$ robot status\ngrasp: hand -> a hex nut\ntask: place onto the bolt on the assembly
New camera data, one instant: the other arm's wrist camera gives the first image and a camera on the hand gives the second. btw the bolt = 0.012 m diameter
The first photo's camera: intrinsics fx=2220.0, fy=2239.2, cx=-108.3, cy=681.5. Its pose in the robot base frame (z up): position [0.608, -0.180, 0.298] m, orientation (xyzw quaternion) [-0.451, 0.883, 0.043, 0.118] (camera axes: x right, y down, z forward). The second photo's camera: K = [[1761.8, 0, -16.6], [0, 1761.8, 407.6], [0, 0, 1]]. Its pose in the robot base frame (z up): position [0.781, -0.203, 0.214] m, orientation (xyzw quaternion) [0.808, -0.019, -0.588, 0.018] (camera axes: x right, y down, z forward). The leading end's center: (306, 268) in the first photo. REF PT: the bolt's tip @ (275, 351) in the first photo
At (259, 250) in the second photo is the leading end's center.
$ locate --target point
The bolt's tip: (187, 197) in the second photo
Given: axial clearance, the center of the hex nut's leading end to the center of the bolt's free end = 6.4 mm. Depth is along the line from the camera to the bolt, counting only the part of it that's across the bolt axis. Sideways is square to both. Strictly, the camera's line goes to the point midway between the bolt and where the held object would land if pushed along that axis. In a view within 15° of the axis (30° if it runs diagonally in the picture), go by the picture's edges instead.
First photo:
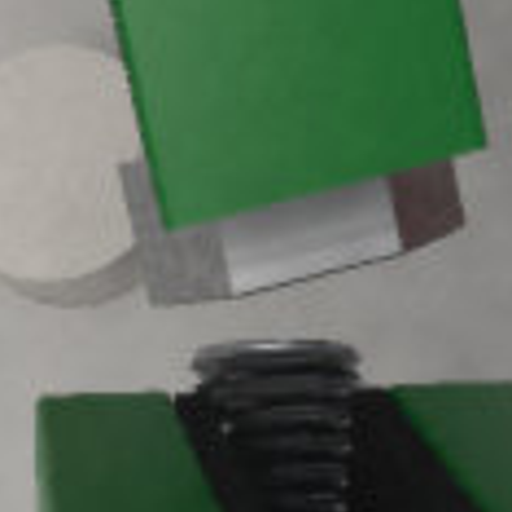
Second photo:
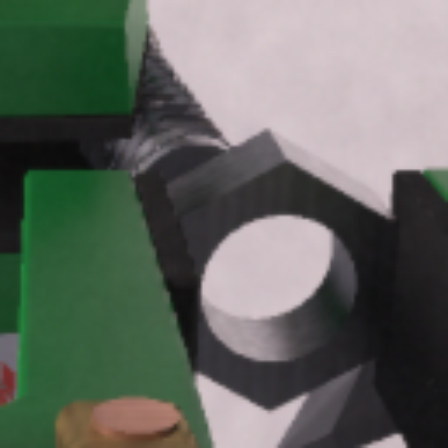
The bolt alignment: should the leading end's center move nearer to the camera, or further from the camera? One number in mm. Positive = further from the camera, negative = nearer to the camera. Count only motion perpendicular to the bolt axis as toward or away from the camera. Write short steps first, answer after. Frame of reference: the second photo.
The second photo: leading end at (259, 250), bolt at (187, 197)
The first photo: leading end at (306, 268), bolt at (275, 351)
Let g be the gap along the axis, d the offset away from the second photo's camera, and s the offset to the right in the second photo
s ≈ 2.5 mm
In the second photo it looks 7.5 mm out along the axis: 0.6 g + 0.8 d - 0.01 s = 7.5
In the first photo it looks 5.6 mm out along the axis: 0.99 g - 0.09 d - 0.12 s = 5.6
Solving: g = 6.4 mm, d = 4.6 mm
Answer: -4.6
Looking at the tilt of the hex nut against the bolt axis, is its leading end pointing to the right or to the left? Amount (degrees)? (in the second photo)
right, 4°
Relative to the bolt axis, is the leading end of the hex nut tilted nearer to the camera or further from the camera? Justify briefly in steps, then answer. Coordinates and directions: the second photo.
If it were straight, the hex nut would be seen about 40° from end-on
It's seen about 21° from end-on
Its tail end leans 40 - 21 = 19° nearer to the camera, so its leading end points further from the camera
Answer: further
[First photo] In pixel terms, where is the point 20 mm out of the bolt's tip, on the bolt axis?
(277, 54)
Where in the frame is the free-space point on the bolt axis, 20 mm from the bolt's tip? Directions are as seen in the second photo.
(272, 320)
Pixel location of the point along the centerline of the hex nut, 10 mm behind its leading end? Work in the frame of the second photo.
(278, 289)
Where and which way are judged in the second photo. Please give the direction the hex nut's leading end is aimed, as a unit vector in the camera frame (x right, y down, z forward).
[-0.01, -0.40, 0.92]
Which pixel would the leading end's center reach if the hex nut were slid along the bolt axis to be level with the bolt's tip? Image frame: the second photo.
(233, 214)
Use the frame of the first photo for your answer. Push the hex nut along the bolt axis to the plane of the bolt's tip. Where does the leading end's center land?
(306, 361)
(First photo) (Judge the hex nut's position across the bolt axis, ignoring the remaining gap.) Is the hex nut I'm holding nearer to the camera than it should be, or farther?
It's farther than it should be.
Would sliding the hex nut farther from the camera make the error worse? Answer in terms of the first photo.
Yes
